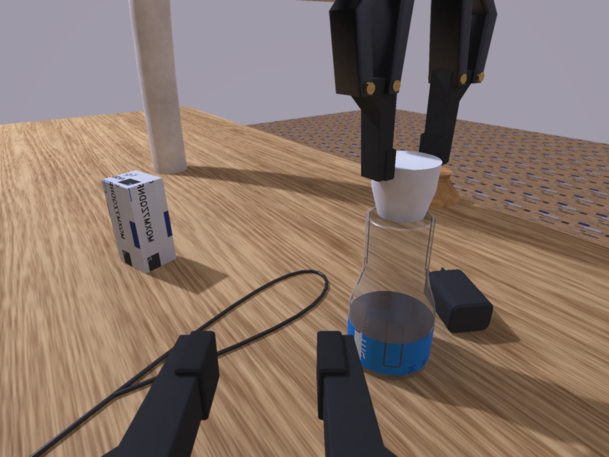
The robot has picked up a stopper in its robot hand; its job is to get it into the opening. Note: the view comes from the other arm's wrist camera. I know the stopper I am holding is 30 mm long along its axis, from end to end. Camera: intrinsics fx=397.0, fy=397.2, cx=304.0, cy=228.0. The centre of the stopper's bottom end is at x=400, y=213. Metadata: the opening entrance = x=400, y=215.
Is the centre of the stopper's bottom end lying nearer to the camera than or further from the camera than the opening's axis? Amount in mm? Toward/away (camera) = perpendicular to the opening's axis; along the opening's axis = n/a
0.1 mm nearer

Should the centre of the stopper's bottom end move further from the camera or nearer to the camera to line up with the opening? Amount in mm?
0.1 mm further
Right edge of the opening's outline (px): x=432, y=218
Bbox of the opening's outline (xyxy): [369, 204, 432, 228]
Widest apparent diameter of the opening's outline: 63 px
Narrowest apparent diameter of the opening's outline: 24 px
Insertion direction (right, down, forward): [0.01, 0.90, 0.43]
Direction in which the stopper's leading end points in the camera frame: [0.01, 0.90, 0.43]
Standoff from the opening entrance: 1.5 mm
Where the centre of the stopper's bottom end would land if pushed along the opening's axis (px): x=400, y=215
